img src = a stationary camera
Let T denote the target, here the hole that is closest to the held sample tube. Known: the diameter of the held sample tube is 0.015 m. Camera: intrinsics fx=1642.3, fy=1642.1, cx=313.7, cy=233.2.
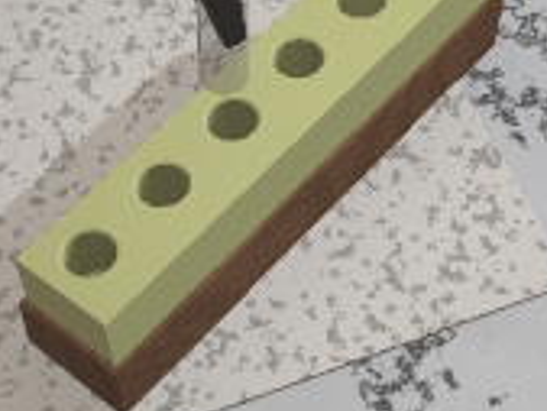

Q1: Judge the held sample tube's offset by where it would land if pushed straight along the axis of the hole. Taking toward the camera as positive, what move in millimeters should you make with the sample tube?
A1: -3 mm
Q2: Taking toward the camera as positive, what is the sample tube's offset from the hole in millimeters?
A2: 3 mm
